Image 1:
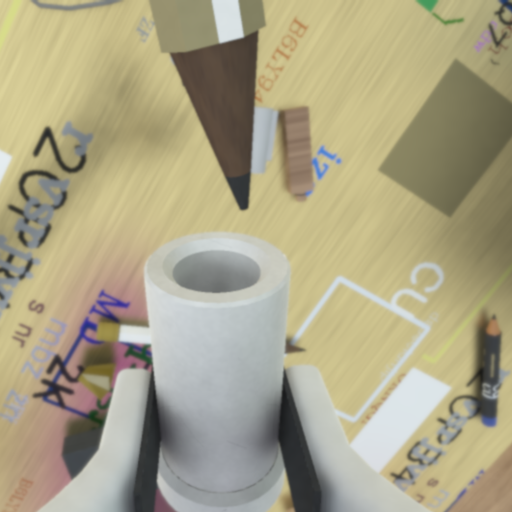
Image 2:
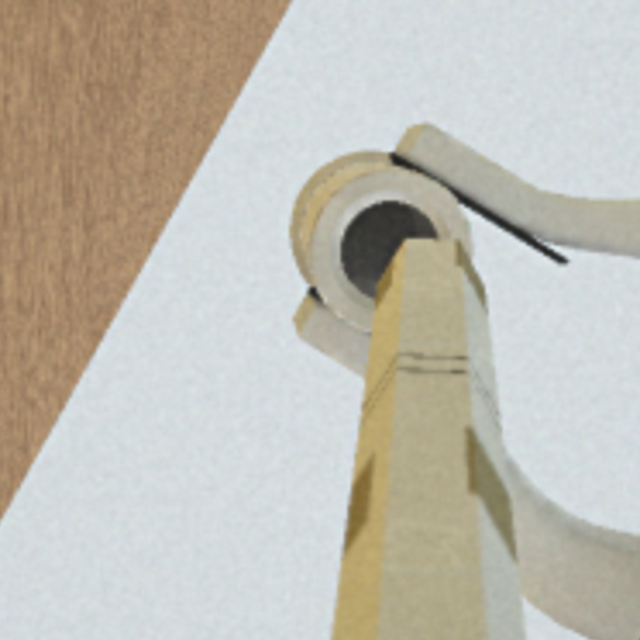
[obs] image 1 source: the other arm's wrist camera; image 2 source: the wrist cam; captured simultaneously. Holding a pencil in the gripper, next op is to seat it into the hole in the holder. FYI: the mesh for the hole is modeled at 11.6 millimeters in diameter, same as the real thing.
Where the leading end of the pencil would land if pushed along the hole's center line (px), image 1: (243,271)
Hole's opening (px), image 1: (216,262)
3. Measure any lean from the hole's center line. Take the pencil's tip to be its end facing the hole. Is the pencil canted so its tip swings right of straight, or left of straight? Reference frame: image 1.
Right
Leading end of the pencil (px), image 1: (244,208)
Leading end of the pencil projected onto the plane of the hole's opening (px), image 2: (424,238)
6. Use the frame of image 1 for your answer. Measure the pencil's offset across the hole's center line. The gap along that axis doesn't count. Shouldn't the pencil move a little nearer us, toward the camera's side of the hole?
No
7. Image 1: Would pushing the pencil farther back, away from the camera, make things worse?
No
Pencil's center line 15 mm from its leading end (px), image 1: (219,75)
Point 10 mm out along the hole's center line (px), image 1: (215,190)
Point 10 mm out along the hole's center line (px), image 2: (398,259)
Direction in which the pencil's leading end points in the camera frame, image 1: [0.23, 0.85, 0.47]
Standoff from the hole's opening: 8.6 mm
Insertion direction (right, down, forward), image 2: [-0.03, -0.09, 1.00]
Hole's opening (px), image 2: (391,252)
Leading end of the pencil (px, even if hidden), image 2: (431,243)
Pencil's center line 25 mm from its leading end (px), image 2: (431,302)
